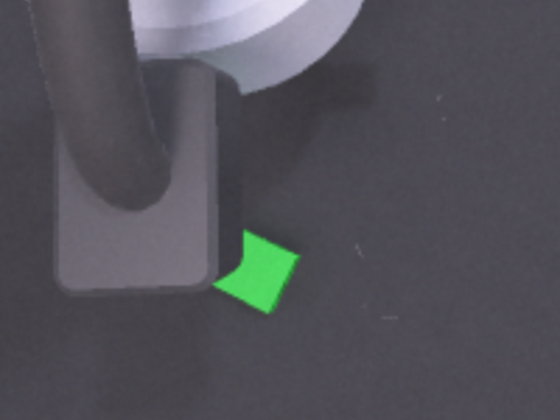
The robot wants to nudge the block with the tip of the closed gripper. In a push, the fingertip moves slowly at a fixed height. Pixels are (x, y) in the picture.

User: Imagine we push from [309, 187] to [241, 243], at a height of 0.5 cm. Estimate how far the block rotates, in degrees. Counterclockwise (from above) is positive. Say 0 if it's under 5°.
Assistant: 28
